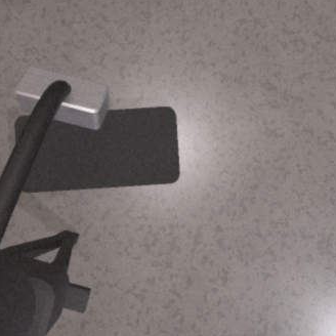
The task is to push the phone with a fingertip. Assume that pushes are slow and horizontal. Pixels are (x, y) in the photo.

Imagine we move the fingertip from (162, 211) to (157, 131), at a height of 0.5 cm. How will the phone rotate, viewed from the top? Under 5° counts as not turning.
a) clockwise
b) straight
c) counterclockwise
c
